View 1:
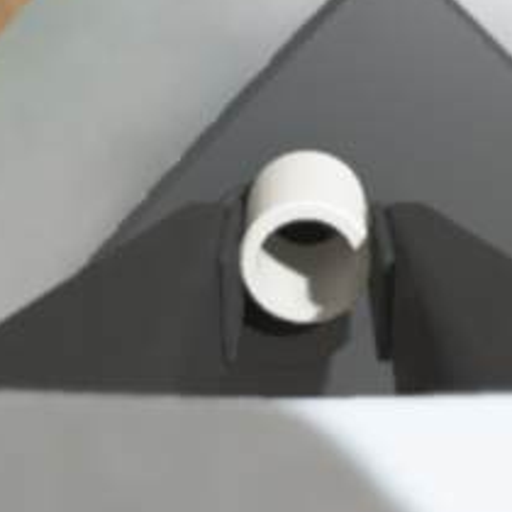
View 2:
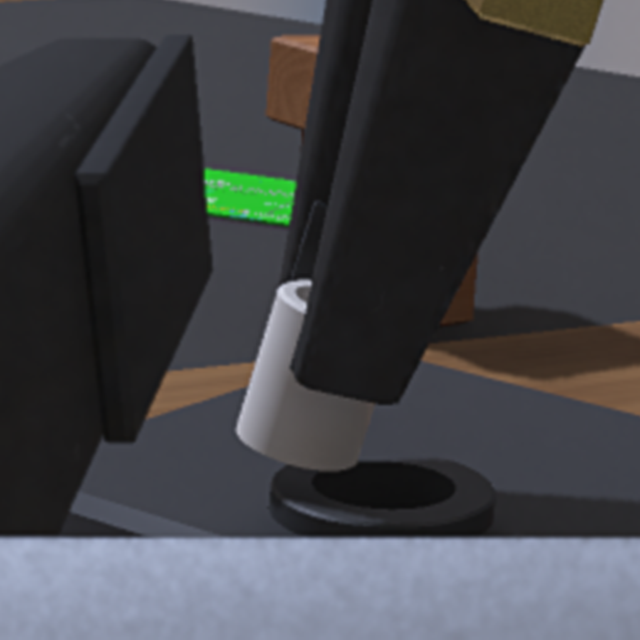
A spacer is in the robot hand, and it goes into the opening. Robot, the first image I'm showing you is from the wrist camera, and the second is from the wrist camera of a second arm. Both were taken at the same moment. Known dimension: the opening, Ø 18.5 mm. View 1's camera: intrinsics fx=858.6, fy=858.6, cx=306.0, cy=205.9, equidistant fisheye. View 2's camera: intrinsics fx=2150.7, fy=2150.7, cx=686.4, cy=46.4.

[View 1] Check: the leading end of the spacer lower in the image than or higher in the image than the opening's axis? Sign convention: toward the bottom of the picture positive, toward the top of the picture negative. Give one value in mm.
-11
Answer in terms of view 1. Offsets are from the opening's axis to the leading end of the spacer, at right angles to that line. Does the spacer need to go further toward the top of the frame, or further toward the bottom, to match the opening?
Further toward the bottom
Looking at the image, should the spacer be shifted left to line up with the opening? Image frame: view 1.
Yes
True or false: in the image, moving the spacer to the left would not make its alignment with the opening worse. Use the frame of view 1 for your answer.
True
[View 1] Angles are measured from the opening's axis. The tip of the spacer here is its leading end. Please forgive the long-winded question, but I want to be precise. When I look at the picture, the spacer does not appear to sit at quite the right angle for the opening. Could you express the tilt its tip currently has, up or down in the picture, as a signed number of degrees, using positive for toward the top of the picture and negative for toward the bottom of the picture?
+12°
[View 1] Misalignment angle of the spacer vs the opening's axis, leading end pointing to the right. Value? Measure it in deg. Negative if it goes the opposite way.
3
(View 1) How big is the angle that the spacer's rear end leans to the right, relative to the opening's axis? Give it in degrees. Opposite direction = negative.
-3
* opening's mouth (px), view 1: x=283, y=277
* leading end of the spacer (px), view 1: x=306, y=206
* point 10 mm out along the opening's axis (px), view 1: x=285, y=294
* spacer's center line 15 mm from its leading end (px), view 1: x=306, y=250
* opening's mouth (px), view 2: x=384, y=484
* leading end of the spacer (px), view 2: x=297, y=443
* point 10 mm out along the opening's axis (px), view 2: x=390, y=409
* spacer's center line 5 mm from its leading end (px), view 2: x=308, y=407
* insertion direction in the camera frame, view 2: [-0.10, 0.99, 0.13]
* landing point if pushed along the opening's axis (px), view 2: x=295, y=476
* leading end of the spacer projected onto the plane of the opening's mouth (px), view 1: x=304, y=201
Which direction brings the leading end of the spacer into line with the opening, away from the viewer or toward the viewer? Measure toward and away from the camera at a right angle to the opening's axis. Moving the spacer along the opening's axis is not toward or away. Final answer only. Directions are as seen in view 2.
toward
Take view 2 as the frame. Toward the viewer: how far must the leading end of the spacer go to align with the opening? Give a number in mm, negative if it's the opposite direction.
2
